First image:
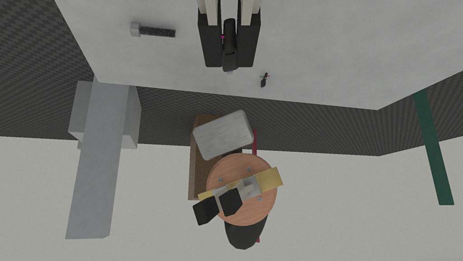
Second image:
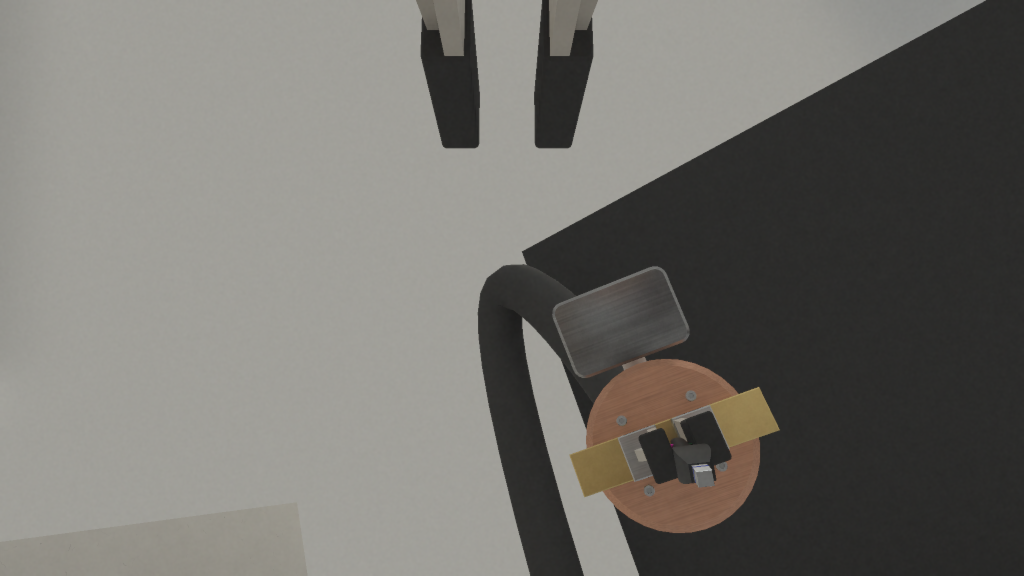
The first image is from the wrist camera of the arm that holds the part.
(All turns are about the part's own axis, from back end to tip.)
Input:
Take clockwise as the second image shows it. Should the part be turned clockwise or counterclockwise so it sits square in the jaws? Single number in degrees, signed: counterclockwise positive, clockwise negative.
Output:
12
